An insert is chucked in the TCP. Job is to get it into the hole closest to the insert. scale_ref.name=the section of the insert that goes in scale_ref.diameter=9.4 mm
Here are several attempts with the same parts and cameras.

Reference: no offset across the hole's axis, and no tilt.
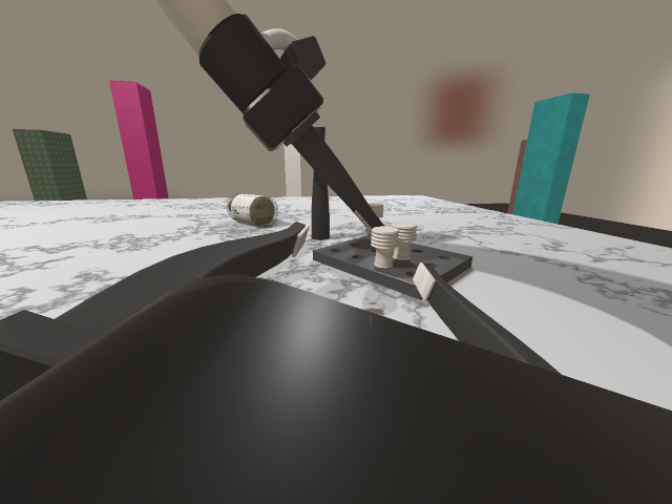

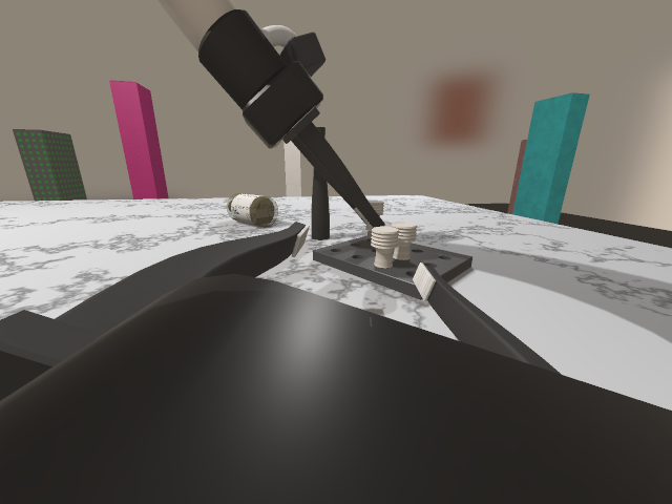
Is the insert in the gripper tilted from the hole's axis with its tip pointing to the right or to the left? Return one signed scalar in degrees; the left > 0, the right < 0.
0
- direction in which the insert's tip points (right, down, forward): [-0.01, 0.96, 0.29]

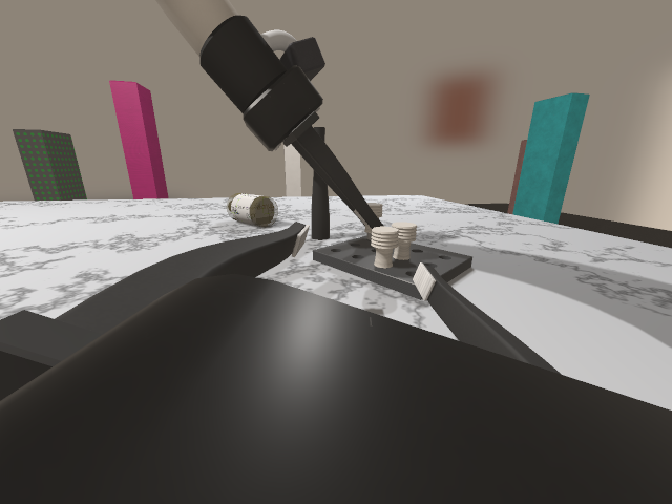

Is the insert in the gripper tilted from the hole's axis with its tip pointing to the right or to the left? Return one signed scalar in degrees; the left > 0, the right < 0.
0
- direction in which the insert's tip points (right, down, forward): [-0.01, 0.96, 0.29]

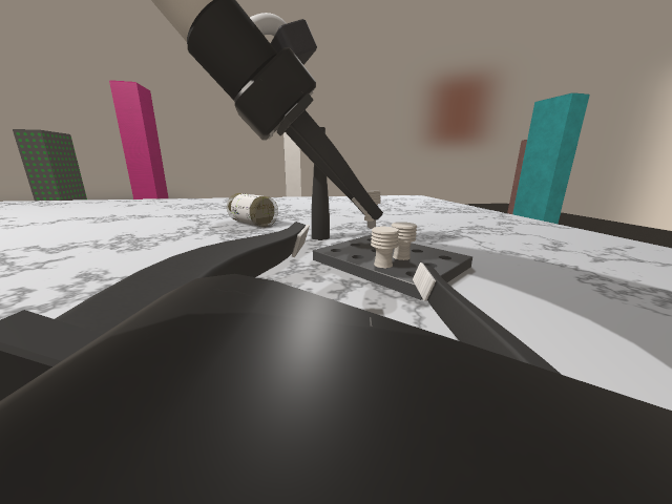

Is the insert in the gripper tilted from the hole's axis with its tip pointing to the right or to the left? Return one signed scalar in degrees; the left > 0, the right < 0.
-5
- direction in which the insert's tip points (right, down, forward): [0.07, 0.97, 0.23]

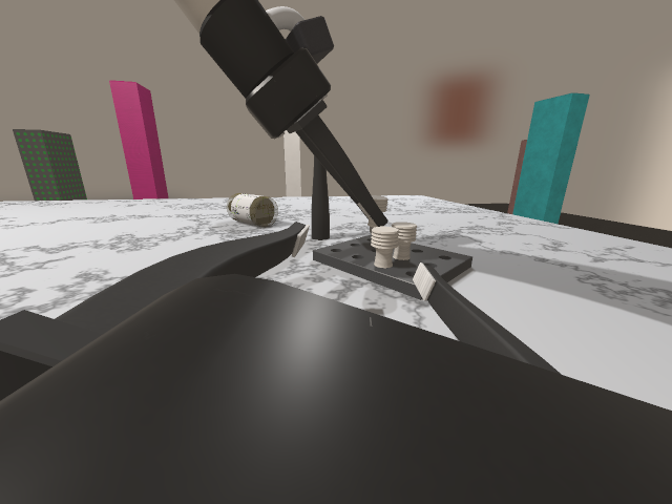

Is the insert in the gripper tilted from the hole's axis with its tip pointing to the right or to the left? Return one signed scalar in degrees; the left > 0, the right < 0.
3
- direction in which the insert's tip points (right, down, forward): [-0.06, 0.93, 0.37]
